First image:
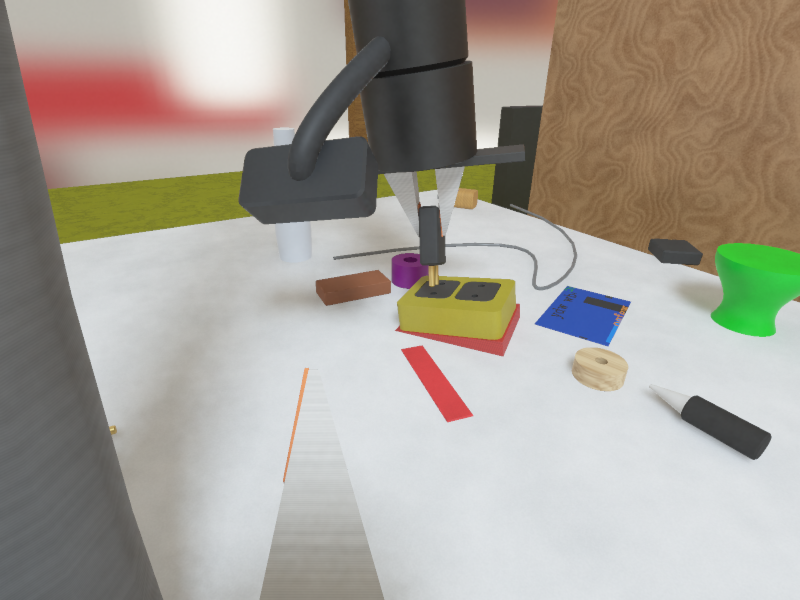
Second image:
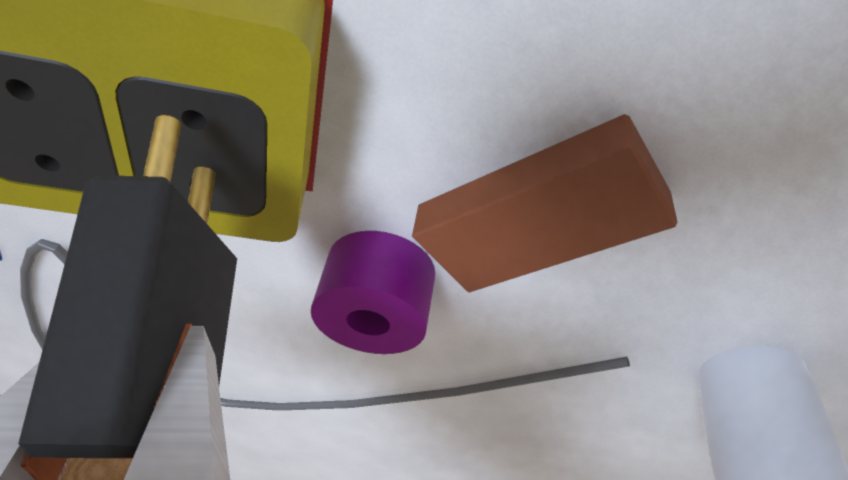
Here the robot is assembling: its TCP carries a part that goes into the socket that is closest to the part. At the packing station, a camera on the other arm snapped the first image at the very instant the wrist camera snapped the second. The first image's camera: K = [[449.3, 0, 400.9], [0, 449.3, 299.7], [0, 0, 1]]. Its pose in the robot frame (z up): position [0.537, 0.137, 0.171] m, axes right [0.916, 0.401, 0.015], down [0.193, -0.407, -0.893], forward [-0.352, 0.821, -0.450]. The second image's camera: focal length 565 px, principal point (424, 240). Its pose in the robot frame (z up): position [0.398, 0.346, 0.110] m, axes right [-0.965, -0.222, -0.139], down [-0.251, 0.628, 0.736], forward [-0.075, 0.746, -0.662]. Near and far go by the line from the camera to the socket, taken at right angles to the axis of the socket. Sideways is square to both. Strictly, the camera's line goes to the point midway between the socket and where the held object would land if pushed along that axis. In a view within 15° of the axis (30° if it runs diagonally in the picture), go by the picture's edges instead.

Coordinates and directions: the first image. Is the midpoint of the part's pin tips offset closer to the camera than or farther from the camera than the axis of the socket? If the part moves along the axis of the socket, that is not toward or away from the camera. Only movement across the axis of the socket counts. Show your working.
The first image: tip at (434, 285), socket at (437, 288)
The second image: tip at (188, 146), socket at (197, 155)
Let g be the gap along the axis, d the offset away from the first image's camera, and s the offset to the right in the first image
s ≈ -2.5 mm
In the first image it looks 2.2 mm out along the axis: 0.92 g + 0.38 d = 2.2
In the second image it looks -2.1 mm across the axis (right is positive): 0.64 d - 0.77 s = -2.1
Solving: g = 5.0 mm, d = -6.3 mm
Answer: Closer
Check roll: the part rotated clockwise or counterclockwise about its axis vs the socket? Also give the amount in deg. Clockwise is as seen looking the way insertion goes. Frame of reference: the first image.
12° counterclockwise
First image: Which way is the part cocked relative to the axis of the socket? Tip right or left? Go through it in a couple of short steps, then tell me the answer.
Tip at (434, 285)
50 mm back along its center line: (432, 218)
If it were straight, that would be at (428, 220)
The difference has a component of 4.4 px right
At about 1.39 px/mm, that's 4.4 / 1.39 = 3.2 mm
Its back end leans asin(3.2 / 50) = 4° that way, so its tip points left
Answer: Left
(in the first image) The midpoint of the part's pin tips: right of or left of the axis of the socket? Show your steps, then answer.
Tip at (434, 285), socket at (437, 288)
Gap along the axis ≈ 5.0 mm
Pushed straight in, it lands at (434, 291)
Its miss has a component of 3.4 px left
Scale that way ≈ 1.32 px/mm
Offset = 3.4 / 1.32 = 2.6 mm
Answer: Left
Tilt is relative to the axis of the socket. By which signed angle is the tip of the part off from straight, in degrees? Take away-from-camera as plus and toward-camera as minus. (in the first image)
-19°
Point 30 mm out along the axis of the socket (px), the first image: (434, 251)
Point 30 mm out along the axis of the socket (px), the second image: (153, 268)
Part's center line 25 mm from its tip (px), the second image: (165, 267)
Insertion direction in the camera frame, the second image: [0.00, -0.76, 0.64]
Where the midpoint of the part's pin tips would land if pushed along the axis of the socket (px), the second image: (195, 130)
